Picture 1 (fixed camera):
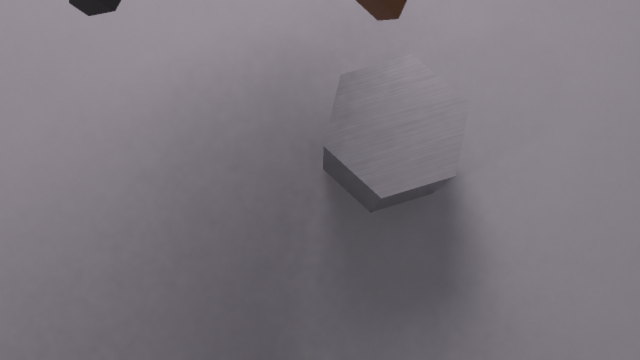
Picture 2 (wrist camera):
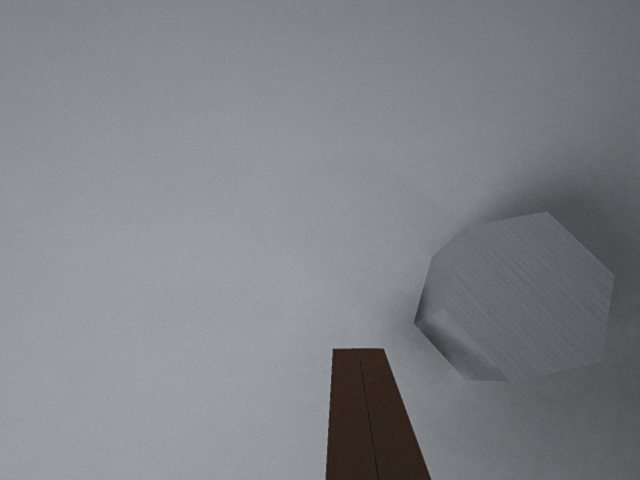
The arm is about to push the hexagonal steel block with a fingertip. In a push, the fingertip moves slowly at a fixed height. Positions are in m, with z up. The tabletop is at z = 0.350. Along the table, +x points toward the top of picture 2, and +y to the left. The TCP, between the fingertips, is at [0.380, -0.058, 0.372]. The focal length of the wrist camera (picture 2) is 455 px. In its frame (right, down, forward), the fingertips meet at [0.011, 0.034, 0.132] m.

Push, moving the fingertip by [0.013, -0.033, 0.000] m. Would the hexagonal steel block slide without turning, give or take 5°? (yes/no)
yes
